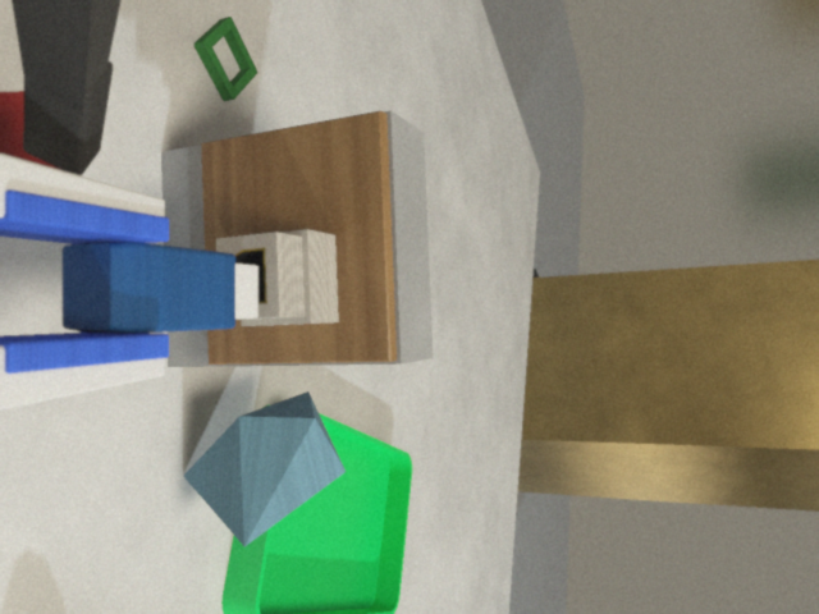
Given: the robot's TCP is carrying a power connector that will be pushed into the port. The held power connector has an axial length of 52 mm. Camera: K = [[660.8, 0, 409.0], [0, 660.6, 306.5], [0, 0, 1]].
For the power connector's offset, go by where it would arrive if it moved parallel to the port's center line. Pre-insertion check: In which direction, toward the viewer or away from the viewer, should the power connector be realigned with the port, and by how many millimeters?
Away from the viewer, 0.9 mm
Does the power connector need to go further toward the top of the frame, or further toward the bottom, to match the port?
Further toward the top
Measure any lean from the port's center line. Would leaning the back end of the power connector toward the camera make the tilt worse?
Yes
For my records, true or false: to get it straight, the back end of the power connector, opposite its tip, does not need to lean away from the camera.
False
